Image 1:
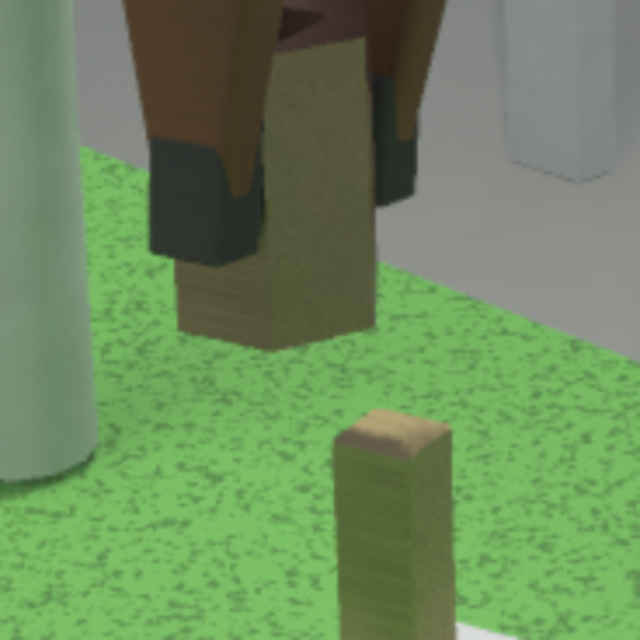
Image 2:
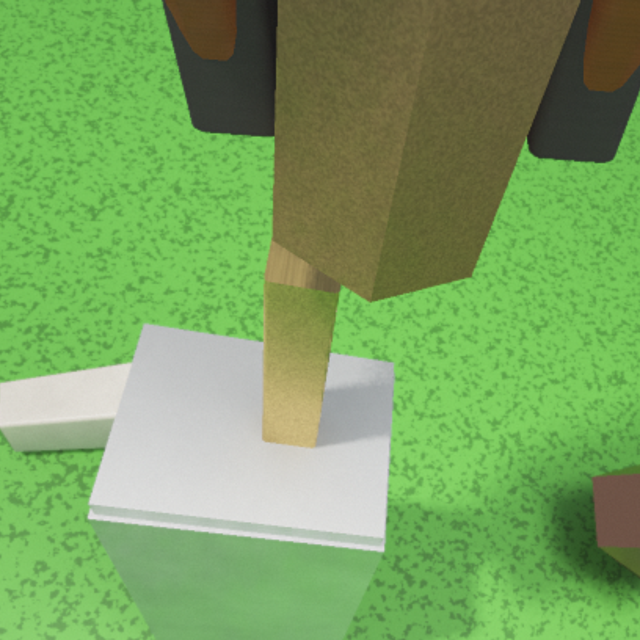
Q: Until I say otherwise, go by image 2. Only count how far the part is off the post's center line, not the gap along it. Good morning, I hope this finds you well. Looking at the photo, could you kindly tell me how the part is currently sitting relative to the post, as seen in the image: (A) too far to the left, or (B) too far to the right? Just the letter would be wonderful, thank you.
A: B
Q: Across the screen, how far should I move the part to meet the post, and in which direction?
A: 10 mm to the left
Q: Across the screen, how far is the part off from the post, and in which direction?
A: 10 mm to the right
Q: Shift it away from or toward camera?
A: Away
